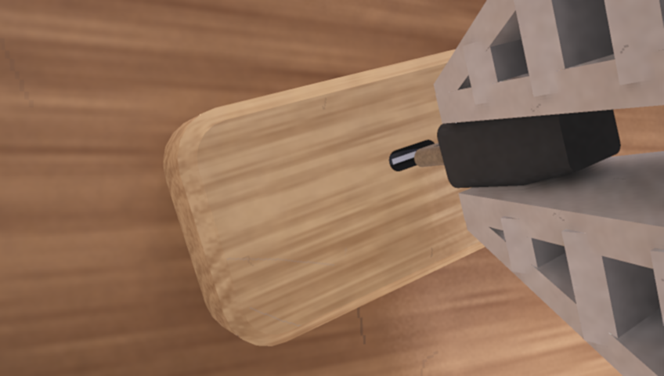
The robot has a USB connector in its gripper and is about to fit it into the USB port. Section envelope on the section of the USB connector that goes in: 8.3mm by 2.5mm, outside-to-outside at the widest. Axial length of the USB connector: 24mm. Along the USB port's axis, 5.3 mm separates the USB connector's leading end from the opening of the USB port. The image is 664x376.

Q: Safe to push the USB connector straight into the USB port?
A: Yes. It's lined up and straight, so push it straight in.

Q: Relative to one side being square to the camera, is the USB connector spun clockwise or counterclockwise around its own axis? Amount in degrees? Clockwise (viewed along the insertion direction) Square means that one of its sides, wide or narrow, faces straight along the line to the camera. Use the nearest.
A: counterclockwise, 9.4 deg

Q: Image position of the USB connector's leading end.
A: (436, 152)

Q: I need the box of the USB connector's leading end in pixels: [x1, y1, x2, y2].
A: [413, 138, 459, 166]

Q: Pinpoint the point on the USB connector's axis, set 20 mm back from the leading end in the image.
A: (556, 136)

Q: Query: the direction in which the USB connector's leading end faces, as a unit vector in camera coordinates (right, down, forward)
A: [-0.47, 0.03, 0.88]

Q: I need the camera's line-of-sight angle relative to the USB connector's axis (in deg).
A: 38.9 deg

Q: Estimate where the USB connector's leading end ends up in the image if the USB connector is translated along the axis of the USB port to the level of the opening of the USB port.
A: (413, 155)
